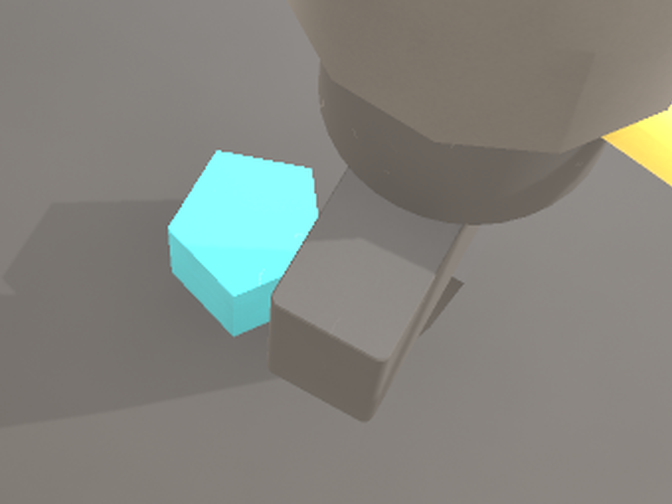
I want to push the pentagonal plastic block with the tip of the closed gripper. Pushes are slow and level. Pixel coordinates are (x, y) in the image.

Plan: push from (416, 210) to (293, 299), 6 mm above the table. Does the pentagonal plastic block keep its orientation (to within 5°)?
No.
